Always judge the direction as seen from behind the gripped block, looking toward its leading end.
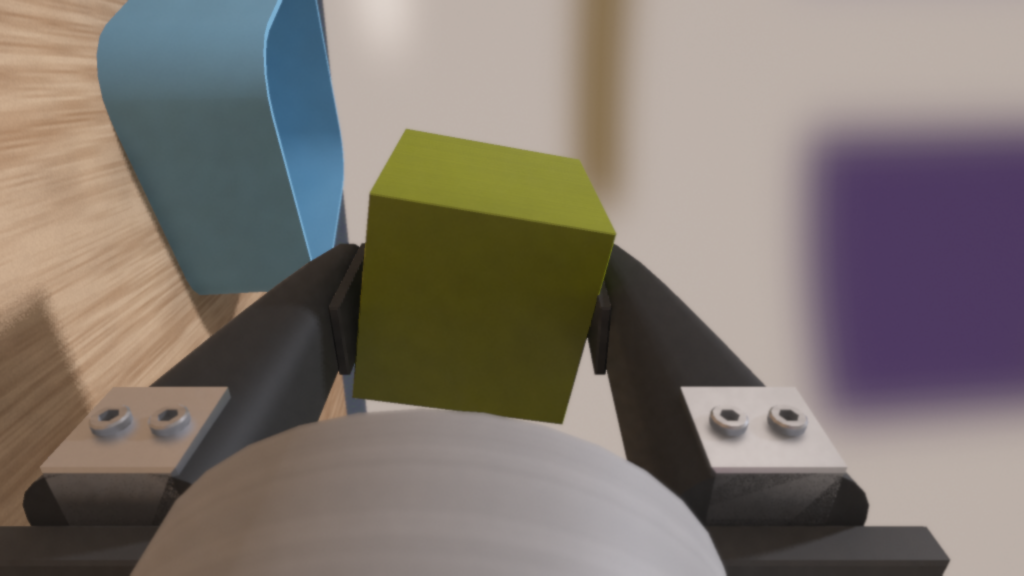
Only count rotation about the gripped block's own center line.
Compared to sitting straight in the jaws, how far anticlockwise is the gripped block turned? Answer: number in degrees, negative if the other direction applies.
-11
